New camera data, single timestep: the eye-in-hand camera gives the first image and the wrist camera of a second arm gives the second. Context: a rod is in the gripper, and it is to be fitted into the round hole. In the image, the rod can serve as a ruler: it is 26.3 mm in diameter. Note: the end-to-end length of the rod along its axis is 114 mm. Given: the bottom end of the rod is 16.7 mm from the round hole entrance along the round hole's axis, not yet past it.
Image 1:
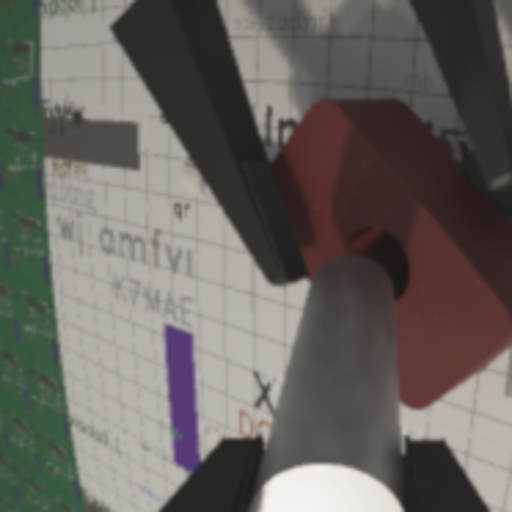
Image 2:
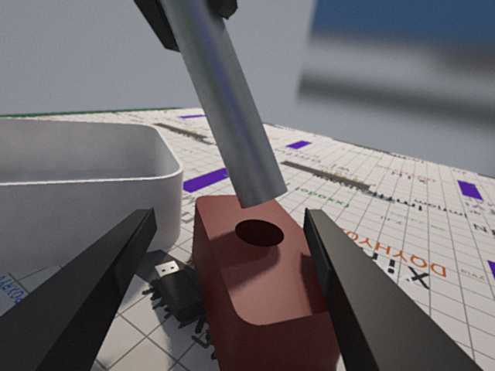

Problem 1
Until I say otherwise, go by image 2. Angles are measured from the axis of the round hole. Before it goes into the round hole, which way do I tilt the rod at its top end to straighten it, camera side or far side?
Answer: Camera side
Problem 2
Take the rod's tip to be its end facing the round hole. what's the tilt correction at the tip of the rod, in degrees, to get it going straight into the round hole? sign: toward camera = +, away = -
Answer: -17°
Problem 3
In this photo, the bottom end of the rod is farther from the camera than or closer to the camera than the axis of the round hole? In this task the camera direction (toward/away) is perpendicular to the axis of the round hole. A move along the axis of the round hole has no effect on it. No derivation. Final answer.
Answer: Farther
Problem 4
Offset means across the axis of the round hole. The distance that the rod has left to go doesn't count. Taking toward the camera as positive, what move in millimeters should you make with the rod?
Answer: 6 mm
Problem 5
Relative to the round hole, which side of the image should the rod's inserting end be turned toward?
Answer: Left
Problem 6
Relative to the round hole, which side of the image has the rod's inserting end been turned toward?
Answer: Right
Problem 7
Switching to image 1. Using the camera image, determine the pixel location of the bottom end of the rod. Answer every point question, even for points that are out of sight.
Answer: (351, 296)
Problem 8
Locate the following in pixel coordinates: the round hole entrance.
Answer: (375, 266)
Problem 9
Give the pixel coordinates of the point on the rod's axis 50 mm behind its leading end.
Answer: (343, 365)
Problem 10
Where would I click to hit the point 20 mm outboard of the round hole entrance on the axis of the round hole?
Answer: (337, 280)
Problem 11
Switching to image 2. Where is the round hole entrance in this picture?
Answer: (259, 231)
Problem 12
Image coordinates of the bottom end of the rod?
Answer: (264, 199)
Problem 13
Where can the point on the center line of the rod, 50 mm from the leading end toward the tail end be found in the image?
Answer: (230, 109)
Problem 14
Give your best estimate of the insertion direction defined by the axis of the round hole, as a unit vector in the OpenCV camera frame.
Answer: [-0.14, 0.91, 0.39]
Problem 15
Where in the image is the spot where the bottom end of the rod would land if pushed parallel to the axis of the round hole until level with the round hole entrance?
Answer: (259, 226)
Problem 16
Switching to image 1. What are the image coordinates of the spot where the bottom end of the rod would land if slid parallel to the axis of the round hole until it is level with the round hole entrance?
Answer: (381, 284)
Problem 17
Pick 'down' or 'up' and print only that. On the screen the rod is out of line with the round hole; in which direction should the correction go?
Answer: up
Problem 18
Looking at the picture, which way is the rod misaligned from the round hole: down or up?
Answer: Down
